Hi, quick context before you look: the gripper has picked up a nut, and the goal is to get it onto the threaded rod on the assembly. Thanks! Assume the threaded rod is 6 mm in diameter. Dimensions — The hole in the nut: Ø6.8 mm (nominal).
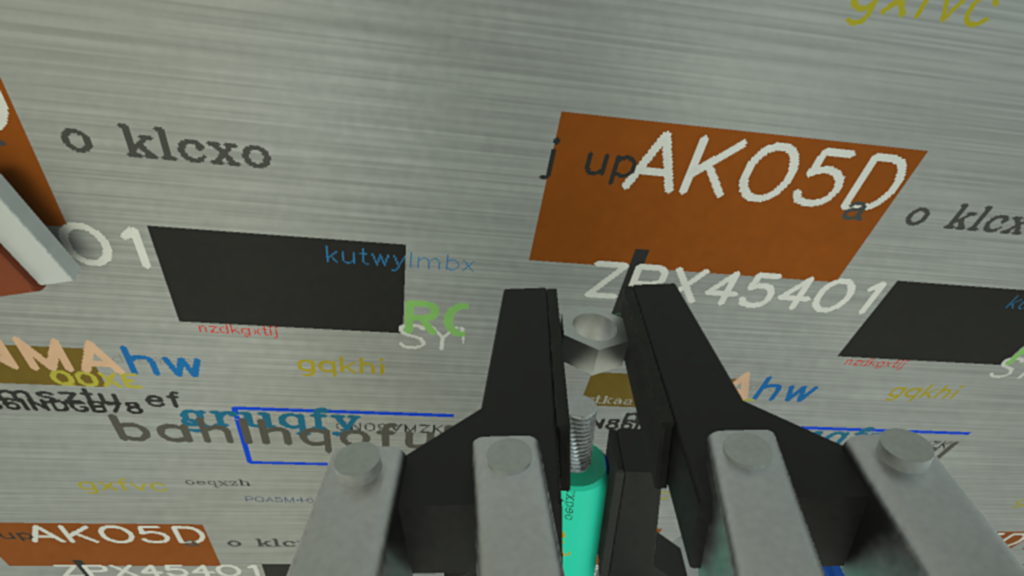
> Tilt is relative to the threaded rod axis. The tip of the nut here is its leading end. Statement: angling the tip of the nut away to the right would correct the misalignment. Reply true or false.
true
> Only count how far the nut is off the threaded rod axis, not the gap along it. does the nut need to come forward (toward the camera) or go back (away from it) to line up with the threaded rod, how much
back, 4.7 mm
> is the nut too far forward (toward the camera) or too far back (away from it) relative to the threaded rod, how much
too far forward, 4.7 mm
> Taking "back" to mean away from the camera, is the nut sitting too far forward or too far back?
too far forward
